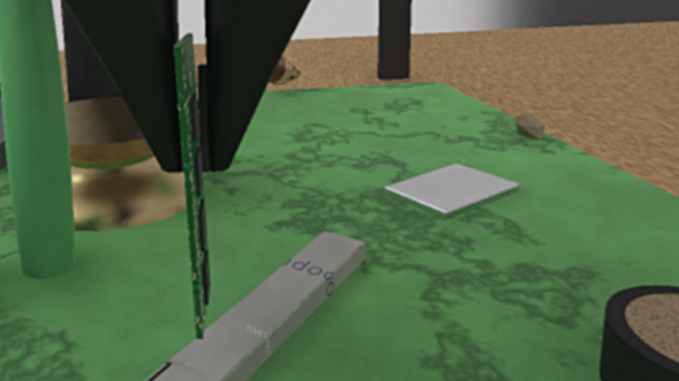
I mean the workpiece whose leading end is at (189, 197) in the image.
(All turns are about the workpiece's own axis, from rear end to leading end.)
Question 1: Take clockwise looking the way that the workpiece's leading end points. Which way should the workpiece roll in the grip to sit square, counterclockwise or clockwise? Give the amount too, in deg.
counterclockwise, 2°
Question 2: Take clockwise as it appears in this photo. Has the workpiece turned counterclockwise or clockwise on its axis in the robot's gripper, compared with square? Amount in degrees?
counterclockwise, 2°
